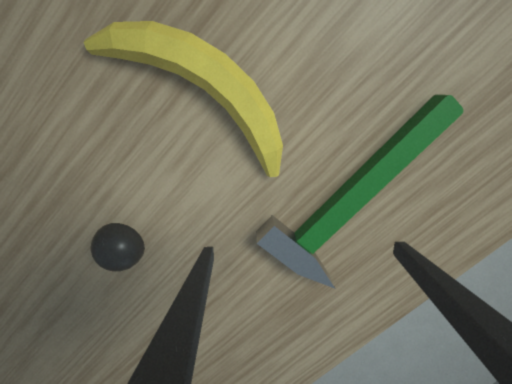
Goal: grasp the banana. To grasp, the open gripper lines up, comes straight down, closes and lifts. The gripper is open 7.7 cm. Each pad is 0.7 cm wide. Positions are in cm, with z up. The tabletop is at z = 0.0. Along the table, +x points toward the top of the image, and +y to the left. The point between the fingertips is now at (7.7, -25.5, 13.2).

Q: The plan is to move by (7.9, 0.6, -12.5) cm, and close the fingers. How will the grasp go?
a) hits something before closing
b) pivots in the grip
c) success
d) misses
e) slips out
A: a

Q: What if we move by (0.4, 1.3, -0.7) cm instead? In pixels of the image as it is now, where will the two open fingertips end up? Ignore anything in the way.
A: (184, 235) and (357, 231)

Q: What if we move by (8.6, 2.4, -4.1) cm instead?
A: (161, 39) and (331, 37)

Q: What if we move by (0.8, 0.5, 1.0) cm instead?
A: (195, 250) and (395, 244)

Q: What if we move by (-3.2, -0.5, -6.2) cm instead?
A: (233, 243) and (349, 240)
